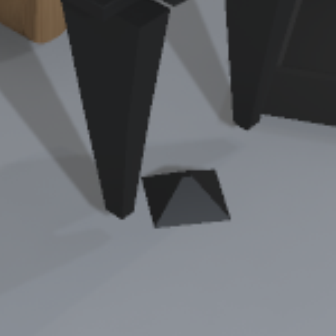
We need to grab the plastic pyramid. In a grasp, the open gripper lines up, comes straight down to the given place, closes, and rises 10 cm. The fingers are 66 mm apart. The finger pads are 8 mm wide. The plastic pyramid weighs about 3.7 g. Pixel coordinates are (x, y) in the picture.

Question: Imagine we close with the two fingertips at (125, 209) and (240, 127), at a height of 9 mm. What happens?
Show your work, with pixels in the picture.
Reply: Way in: clear.
The fingers overlap it by 3 mm from their tips.
They meet a corner or a slope.
That's too steep for friction to hold.
Answer: It slips out of the fingers as they lift.
